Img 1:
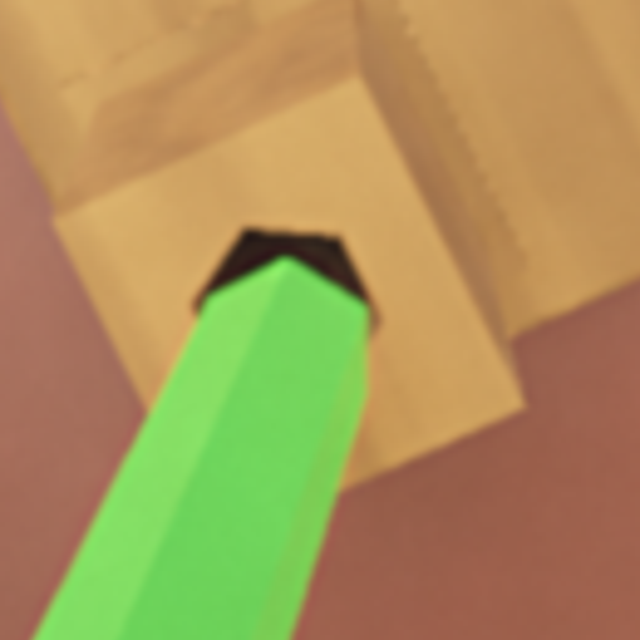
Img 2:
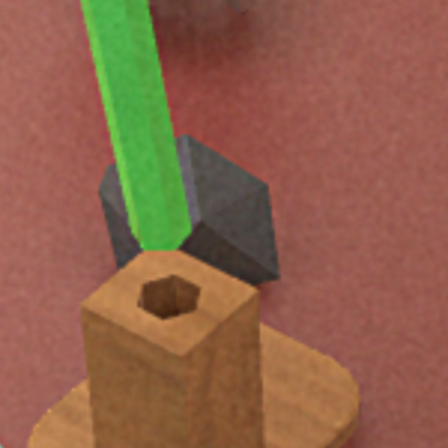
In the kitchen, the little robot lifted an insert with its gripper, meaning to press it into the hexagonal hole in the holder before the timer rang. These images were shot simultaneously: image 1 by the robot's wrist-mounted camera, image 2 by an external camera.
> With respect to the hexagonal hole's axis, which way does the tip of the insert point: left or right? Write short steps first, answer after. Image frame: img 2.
Tip at (161, 231)
30 mm back along its center line: (132, 89)
If it were straight, that would be at (150, 71)
The difference has a component of 18.8 px left
At about 7.0 px/mm, that's 18.8 / 7.0 = 2.7 mm
Its back end leans asin(2.7 / 30) = 5° that way, so its tip points right
Final answer: Right
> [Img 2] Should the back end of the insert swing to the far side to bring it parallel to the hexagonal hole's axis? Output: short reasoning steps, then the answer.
If it were straight, the insert would be seen about 50° from end-on
It's seen about 43° from end-on
Its back end leans 50 - 43 = 7° to the near side, so its tip points to the far side
Final answer: Yes
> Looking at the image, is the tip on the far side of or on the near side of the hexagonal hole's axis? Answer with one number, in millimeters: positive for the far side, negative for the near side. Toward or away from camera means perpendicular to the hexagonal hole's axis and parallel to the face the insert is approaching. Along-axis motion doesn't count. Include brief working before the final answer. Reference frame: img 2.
Img 2: tip at (161, 231), hexagonal hole at (169, 297)
Img 1: tip at (287, 347), hexagonal hole at (286, 313)
Let g be the gap along the axis, d the offset away from img 2's camera, and s the offset to the right in img 2
s ≈ -0.3 mm
In img 2 it looks 10.0 mm out along the axis: 0.75 g + 0.66 d = 10.0
In img 1 it looks 1.7 mm out along the axis: 0.25 g - 0.92 d + 0.31 s = 1.7
Solving: g = 12.1 mm, d = 1.4 mm
Final answer: 1.4
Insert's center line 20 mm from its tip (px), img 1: (225, 498)
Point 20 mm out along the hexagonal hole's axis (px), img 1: (281, 419)
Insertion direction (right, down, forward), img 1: [0.11, -0.07, 0.99]
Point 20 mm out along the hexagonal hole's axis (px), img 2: (161, 196)
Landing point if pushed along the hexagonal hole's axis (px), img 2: (166, 291)
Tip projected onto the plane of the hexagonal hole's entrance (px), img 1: (290, 287)
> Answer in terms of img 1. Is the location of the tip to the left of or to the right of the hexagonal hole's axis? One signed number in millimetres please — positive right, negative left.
0.2
